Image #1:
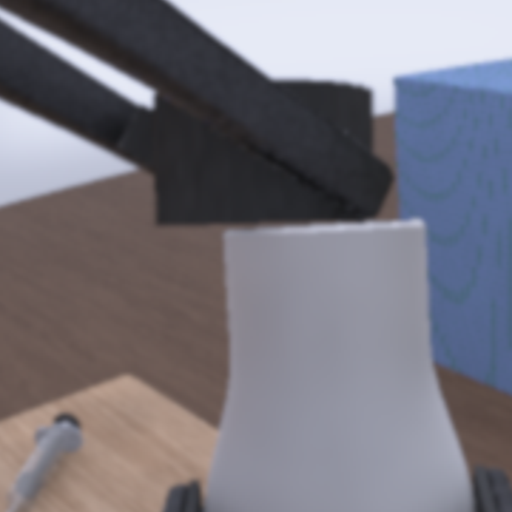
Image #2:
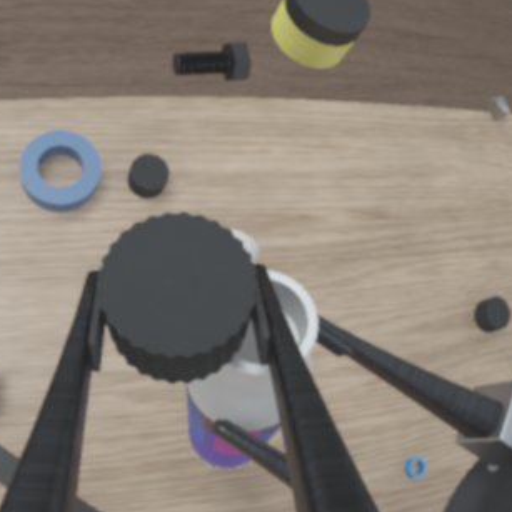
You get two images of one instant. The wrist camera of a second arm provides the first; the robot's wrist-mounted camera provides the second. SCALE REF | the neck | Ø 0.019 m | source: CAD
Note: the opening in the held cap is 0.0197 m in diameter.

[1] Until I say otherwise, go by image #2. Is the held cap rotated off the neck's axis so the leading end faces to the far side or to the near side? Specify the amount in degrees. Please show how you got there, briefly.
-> Leading end at [178, 316]
10 mm back along its center line: [177, 291]
If it were straight, that would be at [176, 293]
The difference has a component of 1.7 px to the far side
At about 6.1 px/mm, that's 1.7 / 6.1 = 0.3 mm
Its back end leans asin(0.3 / 10) = 2° that way, so its leading end points to the near side
Answer: near side, 2°
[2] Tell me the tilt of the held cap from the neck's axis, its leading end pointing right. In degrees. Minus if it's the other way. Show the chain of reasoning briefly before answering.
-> Leading end at [178, 316]
10 mm back along its center line: [177, 291]
If it were straight, that would be at [176, 293]
The difference has a component of 1.0 px right
At about 6.57 px/mm, that's 1.0 / 6.57 = 0.2 mm
Its back end leans asin(0.2 / 10) = 1° that way, so its leading end points left
Answer: -1
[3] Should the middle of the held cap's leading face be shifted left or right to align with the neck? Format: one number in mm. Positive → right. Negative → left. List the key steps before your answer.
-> Leading end at [178, 316], neck at [262, 320]
Gap along the axis ≈ 0.5 mm
Pushed straight on, it lands at [178, 317]
Its miss has a component of 84.5 px left
Scale that way ≈ 5.96 px/mm
Offset = 84.5 / 5.96 = 14.2 mm
Answer: +14.2
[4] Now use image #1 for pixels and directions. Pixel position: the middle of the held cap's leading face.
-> [265, 222]
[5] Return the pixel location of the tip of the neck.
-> [324, 225]
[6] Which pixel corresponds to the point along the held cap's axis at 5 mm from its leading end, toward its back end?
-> [264, 176]
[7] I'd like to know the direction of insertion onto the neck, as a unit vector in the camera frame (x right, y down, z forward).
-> [0.05, 0.98, 0.21]
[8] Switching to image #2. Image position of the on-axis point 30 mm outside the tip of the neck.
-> [287, 236]
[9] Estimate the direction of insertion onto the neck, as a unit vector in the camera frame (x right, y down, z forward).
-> [0.05, 0.46, 0.89]
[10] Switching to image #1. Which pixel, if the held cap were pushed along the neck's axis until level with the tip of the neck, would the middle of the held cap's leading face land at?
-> [265, 227]
